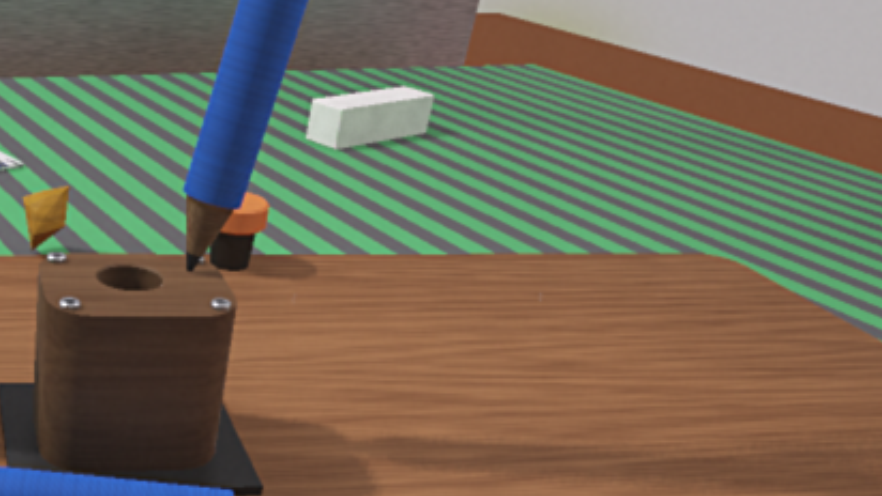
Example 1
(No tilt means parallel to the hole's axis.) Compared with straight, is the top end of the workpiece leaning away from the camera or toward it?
Away

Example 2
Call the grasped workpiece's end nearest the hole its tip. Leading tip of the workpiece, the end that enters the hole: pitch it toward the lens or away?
Away

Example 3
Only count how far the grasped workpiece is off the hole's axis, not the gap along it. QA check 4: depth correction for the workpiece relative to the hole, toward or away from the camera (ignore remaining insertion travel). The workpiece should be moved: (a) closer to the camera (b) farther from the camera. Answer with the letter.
a

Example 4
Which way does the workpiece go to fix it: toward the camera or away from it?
Toward the camera, 7.5 mm.

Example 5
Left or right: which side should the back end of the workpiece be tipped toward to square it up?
Left

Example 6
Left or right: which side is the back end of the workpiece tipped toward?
Right

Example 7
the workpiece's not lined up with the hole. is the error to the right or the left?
to the right

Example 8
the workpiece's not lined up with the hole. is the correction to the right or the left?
to the left

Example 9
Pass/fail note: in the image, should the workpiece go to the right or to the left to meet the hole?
To the left
